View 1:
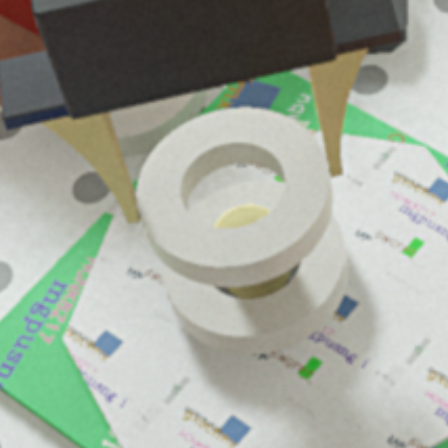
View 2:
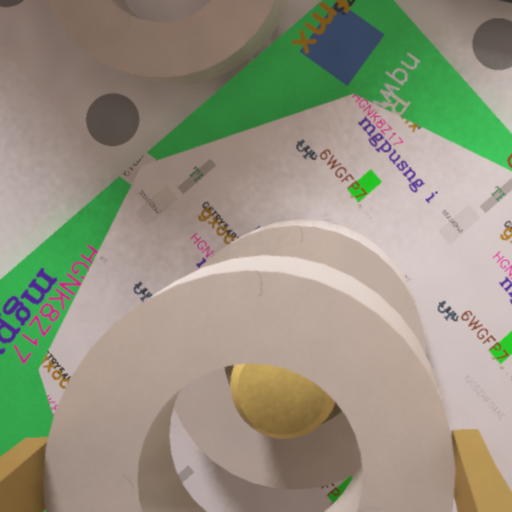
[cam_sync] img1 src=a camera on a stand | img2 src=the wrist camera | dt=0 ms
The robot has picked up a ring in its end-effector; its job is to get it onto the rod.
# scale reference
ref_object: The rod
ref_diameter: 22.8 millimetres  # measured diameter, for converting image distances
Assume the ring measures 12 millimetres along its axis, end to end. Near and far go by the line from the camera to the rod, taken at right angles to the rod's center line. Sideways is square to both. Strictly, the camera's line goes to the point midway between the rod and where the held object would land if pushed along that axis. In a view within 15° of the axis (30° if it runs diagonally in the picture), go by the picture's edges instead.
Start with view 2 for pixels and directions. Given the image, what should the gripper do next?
It's lined up and straight, so push it straight on.
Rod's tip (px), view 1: [245, 228]
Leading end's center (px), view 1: [238, 206]
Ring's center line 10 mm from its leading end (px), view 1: [233, 188]
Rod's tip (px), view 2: [282, 388]
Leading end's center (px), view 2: [267, 433]
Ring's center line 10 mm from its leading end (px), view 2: [253, 468]
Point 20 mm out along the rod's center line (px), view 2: [260, 445]
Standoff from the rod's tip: 14.4 mm
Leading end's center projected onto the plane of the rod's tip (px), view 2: [282, 393]
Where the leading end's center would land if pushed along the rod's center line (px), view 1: [245, 231]
